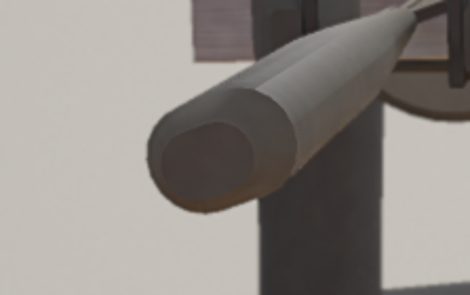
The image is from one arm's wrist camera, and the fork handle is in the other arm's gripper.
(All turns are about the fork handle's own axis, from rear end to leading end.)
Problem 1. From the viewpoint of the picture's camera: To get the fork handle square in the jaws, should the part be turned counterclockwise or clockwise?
clockwise
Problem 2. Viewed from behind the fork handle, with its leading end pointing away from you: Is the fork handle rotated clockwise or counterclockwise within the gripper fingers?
clockwise
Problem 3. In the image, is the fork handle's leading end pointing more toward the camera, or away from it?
toward
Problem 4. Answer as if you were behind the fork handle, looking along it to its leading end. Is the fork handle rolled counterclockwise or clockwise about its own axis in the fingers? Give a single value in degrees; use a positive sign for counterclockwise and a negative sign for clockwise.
-19
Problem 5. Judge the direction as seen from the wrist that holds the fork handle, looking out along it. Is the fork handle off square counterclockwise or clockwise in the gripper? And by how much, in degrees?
clockwise, 19 deg
